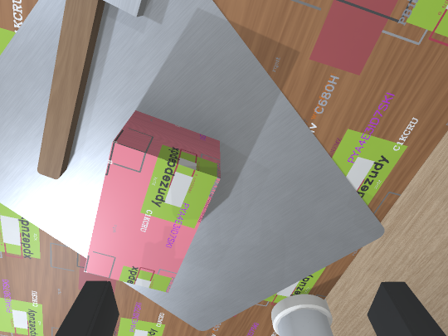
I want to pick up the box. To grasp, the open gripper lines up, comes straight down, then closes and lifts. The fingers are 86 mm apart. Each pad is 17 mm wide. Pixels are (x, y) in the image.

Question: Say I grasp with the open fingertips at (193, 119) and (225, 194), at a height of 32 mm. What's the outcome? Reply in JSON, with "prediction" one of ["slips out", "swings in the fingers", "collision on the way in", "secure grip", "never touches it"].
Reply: {"prediction": "slips out"}
